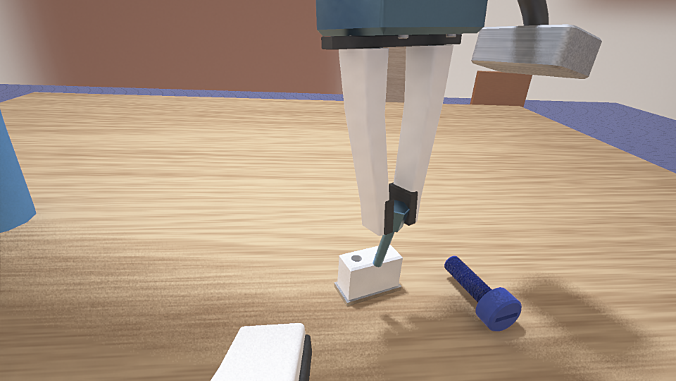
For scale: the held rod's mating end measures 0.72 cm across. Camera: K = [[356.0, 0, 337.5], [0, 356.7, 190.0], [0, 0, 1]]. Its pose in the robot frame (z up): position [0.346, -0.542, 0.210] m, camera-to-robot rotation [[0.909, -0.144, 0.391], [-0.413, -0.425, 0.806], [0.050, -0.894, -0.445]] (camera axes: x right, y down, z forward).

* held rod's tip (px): [377, 263]
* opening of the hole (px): [356, 258]
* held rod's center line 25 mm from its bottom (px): [386, 239]
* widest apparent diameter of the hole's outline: 11 px
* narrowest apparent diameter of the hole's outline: 7 px
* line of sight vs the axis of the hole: 53°
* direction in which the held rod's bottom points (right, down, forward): [-0.18, 0.78, 0.60]
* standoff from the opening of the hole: 10.9 mm
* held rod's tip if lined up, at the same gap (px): [357, 247]
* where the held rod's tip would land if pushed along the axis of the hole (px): [375, 274]

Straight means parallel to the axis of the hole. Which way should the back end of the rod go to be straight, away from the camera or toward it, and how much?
Away from the camera, 10 degrees.

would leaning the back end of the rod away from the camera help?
yes

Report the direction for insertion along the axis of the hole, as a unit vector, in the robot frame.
[0.00, 0.00, -1.00]

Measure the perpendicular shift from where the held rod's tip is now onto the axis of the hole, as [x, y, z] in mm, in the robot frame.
[-4.5, 23.3, 0.0]

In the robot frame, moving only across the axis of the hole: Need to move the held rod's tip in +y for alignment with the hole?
yes

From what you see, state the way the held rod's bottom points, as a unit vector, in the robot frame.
[-0.04, 0.23, -0.97]

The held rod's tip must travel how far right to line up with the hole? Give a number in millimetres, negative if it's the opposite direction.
-16.3

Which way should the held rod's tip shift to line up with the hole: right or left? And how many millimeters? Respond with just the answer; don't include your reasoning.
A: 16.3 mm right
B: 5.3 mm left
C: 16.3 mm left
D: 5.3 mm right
C

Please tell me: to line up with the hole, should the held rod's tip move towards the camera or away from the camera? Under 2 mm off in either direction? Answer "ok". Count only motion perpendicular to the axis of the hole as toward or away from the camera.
away

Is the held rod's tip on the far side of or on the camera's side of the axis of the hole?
camera's side

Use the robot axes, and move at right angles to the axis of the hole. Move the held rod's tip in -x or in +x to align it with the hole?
-x
